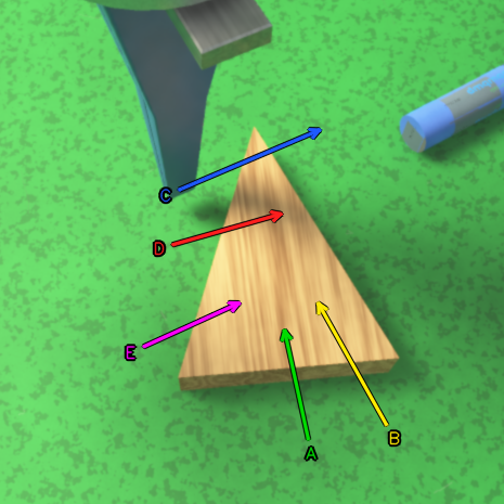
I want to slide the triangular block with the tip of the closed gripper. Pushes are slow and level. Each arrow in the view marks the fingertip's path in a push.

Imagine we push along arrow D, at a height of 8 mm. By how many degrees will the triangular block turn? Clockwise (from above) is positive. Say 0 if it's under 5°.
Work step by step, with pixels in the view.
The push goes from (173, 244) to (280, 213).
In the view, it goes mostly right.
The center of mass is at (274, 288).
The push's line passes above the center of mass.
Pushing right, above the center of mass, turns it clockwise.
Answer: 28
